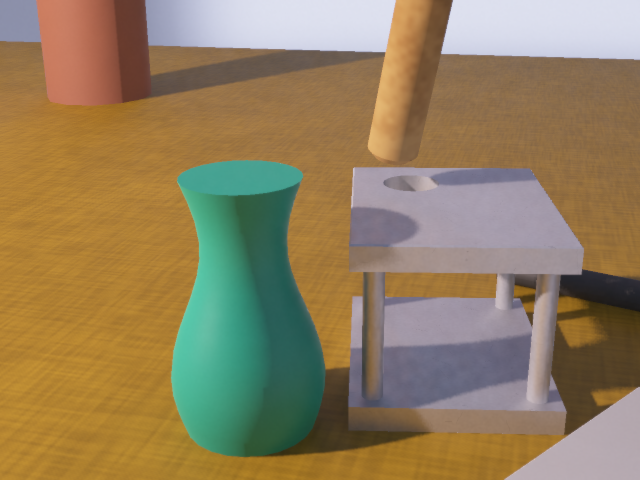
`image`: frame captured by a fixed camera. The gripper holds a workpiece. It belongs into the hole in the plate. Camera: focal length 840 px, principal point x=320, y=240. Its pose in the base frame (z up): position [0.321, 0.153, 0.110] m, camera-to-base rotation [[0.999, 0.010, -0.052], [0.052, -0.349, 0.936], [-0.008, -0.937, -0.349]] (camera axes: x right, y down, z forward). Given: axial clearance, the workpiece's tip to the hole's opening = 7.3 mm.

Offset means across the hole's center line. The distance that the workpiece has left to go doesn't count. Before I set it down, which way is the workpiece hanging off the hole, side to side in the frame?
Left

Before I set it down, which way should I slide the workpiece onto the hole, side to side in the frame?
Right

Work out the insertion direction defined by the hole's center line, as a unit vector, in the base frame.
[0.00, 0.00, -1.00]

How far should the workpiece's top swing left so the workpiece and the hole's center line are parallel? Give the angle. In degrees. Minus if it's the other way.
10

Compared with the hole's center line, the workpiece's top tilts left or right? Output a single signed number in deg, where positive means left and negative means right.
-10

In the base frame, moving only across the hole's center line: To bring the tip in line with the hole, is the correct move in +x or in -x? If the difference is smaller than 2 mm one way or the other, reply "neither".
+x

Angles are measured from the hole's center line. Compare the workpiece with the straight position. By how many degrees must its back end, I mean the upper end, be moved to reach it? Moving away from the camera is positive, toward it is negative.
+10°

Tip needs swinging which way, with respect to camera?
Toward the camera.

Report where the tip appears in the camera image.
x=391, y=156

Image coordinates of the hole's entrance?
x=411, y=183

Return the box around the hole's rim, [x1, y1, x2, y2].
[383, 175, 439, 191]

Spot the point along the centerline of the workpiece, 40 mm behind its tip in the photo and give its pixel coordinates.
x=423, y=4

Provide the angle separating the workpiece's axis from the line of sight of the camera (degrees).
66°

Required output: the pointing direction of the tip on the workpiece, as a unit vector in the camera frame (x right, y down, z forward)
[-0.14, 0.85, 0.51]

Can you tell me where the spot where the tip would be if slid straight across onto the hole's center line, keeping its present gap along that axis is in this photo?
x=411, y=156

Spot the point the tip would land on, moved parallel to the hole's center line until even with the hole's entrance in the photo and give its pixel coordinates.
x=390, y=183
